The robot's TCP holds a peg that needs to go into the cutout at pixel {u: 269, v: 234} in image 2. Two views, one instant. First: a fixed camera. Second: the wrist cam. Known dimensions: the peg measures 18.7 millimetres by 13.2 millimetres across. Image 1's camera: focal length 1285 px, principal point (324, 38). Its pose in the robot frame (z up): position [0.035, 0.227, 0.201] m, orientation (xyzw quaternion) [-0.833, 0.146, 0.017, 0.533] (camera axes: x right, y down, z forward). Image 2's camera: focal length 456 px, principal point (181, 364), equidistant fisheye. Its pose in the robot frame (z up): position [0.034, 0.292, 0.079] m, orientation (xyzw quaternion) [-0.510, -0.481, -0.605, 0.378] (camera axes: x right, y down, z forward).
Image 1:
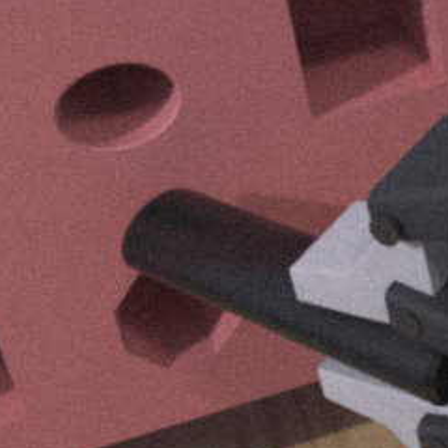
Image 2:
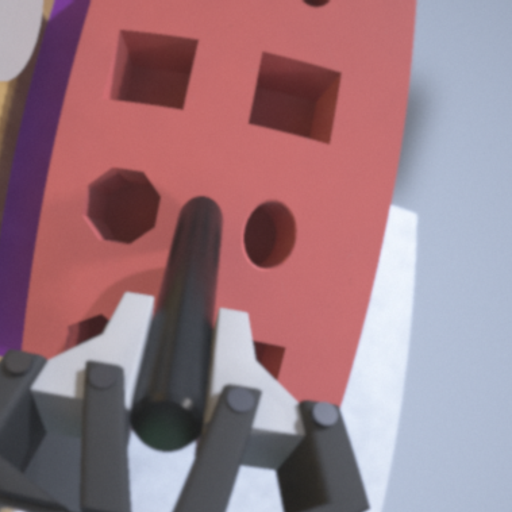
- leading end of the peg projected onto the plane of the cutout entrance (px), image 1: (154, 205)
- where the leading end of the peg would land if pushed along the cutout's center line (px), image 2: (199, 224)
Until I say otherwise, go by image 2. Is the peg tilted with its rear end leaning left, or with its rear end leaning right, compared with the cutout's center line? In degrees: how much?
left, 5 deg
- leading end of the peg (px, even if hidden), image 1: (159, 227)
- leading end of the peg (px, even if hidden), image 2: (200, 222)
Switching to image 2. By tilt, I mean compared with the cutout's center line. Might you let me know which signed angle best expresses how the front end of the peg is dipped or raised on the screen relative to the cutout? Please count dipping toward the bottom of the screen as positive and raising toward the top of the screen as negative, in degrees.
-34°
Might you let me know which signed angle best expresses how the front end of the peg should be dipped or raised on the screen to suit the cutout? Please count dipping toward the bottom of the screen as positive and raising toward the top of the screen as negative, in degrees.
+34°
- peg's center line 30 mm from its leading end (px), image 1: (277, 275)
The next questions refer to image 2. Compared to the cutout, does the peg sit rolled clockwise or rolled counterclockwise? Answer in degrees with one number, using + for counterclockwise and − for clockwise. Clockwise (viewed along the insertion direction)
2
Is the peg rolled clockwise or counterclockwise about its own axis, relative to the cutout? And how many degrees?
counterclockwise, 2 deg
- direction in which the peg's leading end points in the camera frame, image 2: [0.12, -0.74, 0.66]
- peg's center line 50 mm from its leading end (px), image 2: (178, 349)
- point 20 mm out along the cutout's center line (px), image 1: (128, 161)
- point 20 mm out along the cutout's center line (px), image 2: (281, 232)
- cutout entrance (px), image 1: (118, 107)
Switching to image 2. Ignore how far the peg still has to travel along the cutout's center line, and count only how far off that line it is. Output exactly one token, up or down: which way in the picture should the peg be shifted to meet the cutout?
down
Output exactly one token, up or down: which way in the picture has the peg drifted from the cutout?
up
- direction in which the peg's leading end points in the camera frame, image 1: [-0.72, -0.16, 0.67]
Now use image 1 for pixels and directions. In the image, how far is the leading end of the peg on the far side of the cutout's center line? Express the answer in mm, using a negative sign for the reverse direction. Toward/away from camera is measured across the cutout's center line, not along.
21.1
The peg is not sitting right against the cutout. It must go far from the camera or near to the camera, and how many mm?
Near to the camera, by 21.1 mm.
